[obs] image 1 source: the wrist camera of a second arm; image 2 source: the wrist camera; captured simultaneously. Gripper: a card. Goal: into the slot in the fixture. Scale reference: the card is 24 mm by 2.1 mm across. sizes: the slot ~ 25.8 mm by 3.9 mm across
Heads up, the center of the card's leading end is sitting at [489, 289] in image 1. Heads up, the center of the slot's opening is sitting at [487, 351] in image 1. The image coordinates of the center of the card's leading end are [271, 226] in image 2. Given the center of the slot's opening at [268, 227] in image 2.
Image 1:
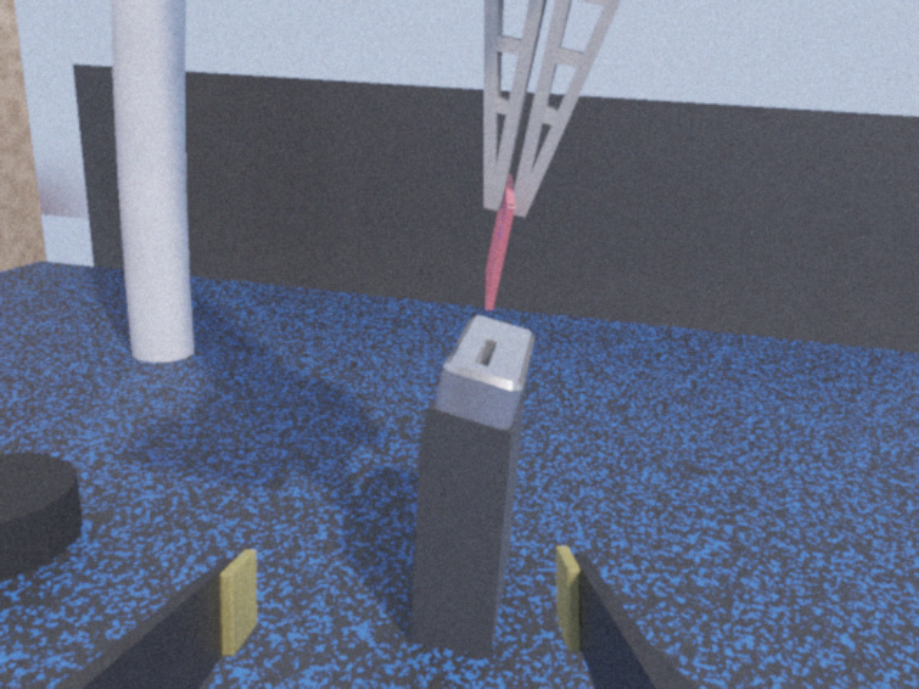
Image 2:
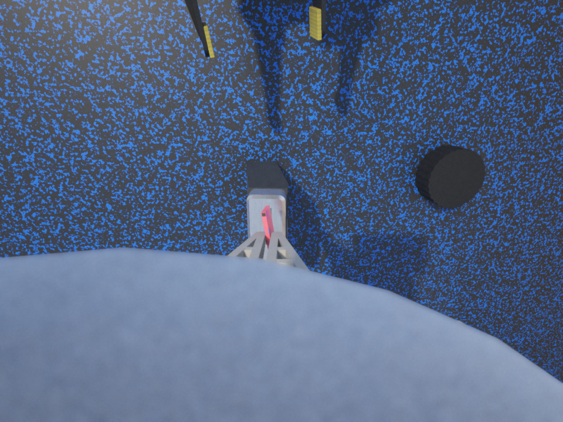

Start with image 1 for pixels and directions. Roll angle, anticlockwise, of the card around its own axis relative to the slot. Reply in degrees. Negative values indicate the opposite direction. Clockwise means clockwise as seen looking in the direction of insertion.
11
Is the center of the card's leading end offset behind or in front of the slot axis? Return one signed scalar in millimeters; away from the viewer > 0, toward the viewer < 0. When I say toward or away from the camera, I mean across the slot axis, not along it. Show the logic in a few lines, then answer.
Image 1: leading end at [489, 289], slot at [487, 351]
Image 2: leading end at [271, 226], slot at [268, 227]
Let g be the gap along the axis, d the offset away from image 1's camera, and s the offset to the right in image 1
s ≈ -4.6 mm
In image 1 it looks 18.0 mm out along the axis: 0.94 g + 0.34 d = 18.0
In image 2 it looks -1.0 mm out along the axis: 0.42 g + 0.87 d + 0.25 s = -1.0
Solving: g = 23.1 mm, d = -11.0 mm
=> -11.0
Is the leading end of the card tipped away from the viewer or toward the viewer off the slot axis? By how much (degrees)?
away, 14°
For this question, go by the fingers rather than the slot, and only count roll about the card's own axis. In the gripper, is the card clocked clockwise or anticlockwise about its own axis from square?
anticlockwise
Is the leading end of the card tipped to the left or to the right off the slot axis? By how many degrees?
right, 3°
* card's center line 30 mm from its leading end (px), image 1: [508, 196]
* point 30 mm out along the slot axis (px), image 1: [512, 263]
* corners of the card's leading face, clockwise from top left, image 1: [486, 270], [492, 271], [492, 310], [485, 309]
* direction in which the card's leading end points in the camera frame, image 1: [-0.16, 0.82, 0.55]
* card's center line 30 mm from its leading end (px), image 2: [268, 237]
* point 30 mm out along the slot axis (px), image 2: [263, 249]
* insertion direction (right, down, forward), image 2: [0.04, -0.36, 0.93]
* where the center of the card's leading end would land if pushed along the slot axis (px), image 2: [274, 211]
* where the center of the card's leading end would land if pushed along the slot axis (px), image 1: [470, 358]
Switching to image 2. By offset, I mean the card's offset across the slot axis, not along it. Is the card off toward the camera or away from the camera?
toward the camera
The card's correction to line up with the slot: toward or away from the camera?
Away
